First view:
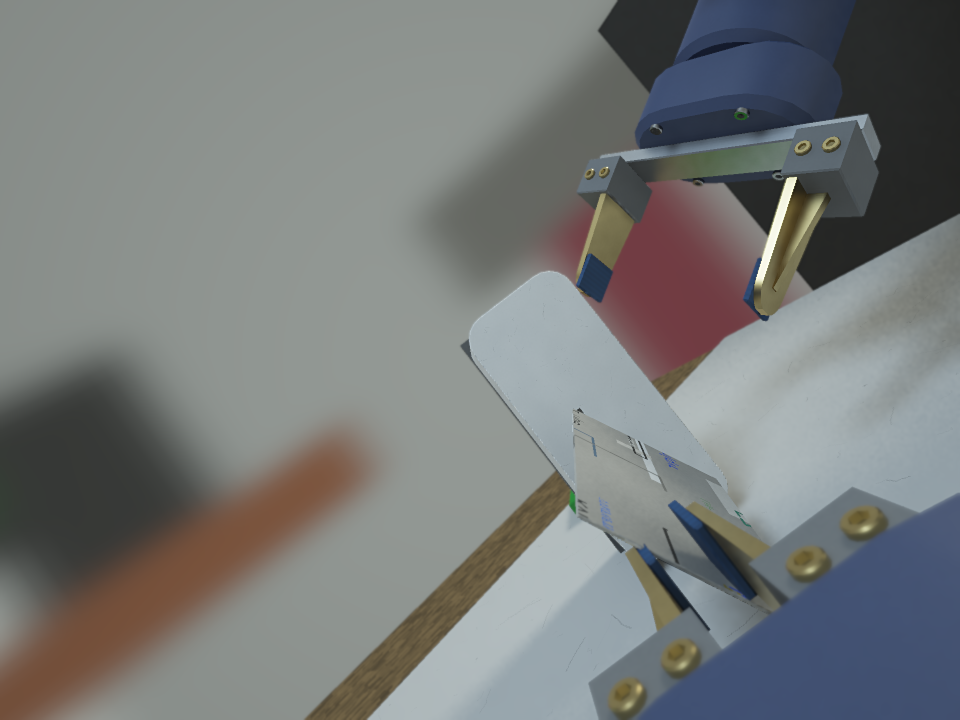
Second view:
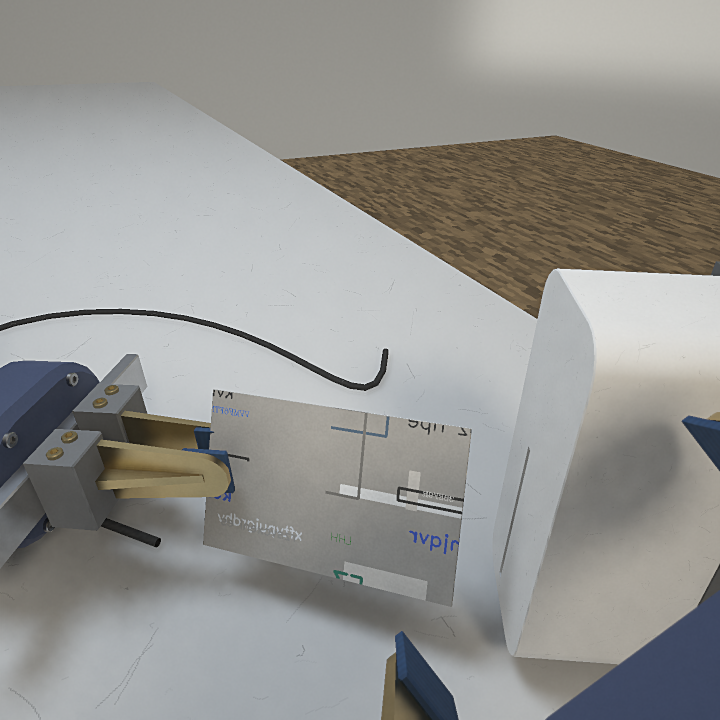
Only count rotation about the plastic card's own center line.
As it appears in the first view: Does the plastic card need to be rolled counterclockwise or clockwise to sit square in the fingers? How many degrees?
Clockwise, 27°

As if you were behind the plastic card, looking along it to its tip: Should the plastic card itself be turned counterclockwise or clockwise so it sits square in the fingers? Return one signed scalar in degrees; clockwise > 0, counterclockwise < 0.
27

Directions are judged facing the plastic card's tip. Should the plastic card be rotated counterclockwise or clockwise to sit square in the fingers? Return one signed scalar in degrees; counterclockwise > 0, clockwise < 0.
27

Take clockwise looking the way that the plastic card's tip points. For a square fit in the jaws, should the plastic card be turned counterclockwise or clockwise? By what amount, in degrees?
Clockwise, 27°
